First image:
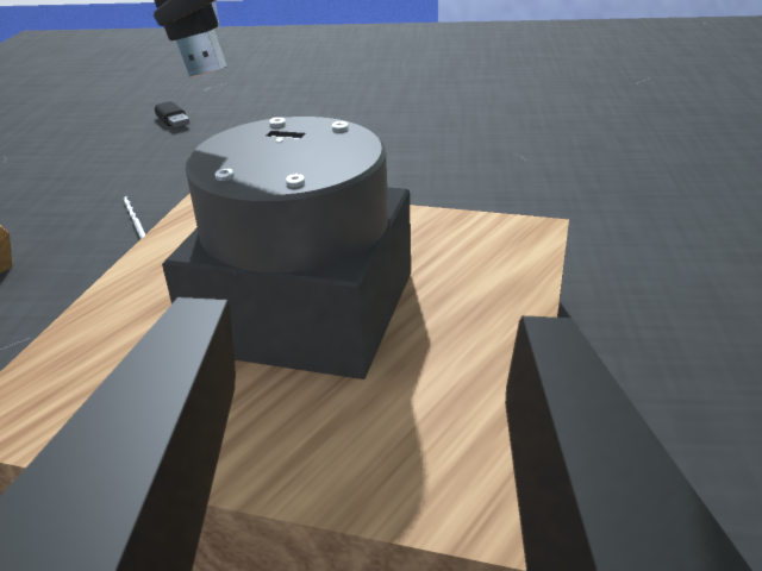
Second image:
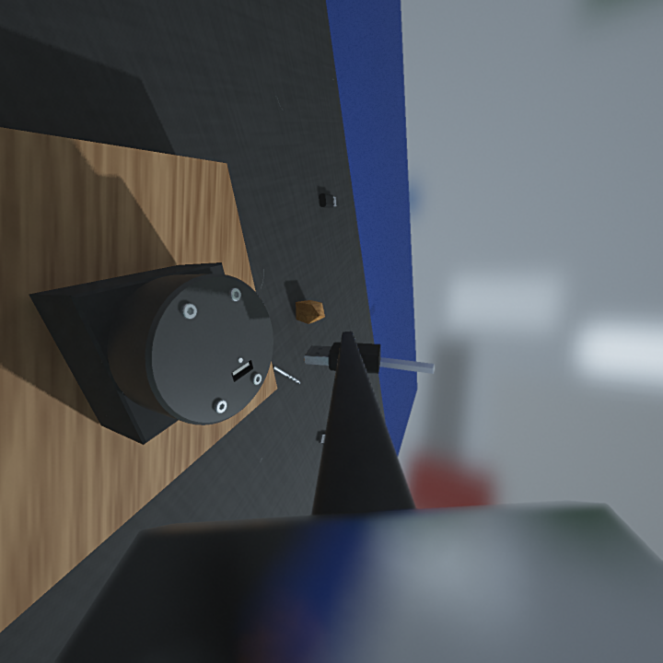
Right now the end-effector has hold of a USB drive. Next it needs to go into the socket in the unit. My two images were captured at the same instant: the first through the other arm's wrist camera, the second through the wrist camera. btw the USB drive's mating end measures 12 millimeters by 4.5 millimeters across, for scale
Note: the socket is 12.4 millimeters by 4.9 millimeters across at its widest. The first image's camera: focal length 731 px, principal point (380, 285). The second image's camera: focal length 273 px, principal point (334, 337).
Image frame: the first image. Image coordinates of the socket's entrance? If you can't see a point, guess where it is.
(285, 134)
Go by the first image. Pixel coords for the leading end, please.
(208, 72)
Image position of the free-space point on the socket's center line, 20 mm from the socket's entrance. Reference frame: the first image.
(278, 73)
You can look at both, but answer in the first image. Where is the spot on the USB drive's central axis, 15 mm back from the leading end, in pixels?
(190, 24)
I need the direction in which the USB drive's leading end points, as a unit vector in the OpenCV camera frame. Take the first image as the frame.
[0.26, 0.87, 0.43]
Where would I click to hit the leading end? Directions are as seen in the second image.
(308, 354)
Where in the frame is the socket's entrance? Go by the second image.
(242, 370)
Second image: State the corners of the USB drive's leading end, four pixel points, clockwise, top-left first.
(311, 345), (311, 353), (304, 364), (303, 355)
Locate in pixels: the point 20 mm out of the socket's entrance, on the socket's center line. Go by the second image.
(278, 377)
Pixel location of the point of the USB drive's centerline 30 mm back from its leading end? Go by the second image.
(369, 357)
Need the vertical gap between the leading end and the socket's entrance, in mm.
18.5 mm
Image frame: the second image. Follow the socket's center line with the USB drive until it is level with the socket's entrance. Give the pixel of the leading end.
(277, 350)
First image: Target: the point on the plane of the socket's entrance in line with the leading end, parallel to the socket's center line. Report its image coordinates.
(218, 127)
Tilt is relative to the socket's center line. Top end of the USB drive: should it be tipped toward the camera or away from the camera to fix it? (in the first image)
toward
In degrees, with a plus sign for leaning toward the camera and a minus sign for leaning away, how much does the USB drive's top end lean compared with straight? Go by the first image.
-10°
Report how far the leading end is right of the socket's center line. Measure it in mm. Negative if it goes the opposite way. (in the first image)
-21.3
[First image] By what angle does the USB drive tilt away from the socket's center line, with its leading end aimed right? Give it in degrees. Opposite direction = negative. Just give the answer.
11
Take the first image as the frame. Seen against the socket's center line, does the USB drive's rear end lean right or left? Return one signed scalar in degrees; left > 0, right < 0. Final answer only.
11
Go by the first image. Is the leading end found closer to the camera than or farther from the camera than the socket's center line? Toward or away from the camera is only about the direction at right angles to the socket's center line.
farther
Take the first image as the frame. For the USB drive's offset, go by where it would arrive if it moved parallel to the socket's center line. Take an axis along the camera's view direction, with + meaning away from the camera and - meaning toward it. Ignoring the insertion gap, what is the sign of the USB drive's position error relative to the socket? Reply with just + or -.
+
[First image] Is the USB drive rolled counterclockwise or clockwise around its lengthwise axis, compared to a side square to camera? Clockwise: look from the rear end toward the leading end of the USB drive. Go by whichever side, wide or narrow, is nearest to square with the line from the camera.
clockwise
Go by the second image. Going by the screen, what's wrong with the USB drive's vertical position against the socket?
It's high
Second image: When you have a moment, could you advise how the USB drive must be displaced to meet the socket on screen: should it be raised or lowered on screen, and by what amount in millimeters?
Lowered, 12.0 mm
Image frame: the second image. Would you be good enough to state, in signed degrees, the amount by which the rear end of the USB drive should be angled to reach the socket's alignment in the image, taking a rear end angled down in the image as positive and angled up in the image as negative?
+5°
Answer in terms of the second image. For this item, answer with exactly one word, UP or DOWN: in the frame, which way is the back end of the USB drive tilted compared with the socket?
UP
